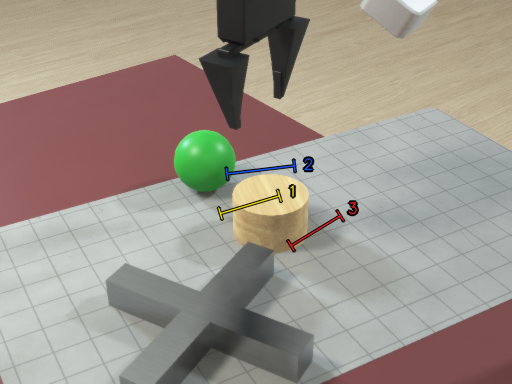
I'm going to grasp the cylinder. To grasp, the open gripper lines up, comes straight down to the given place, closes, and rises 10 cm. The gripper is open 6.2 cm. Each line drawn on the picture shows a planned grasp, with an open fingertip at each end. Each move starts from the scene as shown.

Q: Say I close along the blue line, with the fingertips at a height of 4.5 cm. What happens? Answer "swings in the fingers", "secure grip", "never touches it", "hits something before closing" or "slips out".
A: never touches it

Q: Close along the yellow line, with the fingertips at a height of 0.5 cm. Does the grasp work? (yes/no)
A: no

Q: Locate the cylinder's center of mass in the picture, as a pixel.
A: (270, 212)
